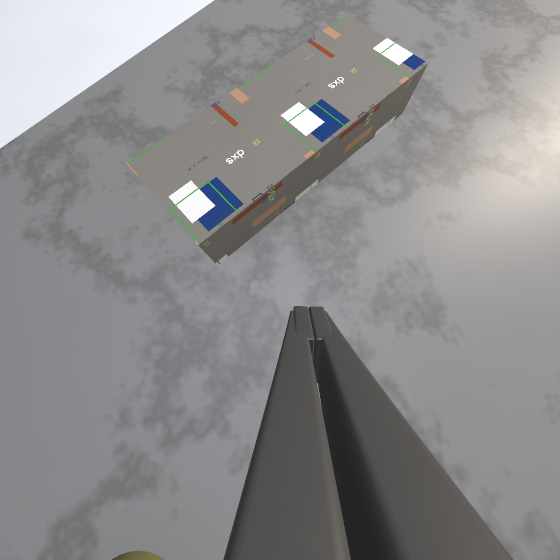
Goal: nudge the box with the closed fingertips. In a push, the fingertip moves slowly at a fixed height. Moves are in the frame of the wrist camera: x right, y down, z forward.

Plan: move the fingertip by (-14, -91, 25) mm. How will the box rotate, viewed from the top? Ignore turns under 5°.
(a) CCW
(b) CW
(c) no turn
b
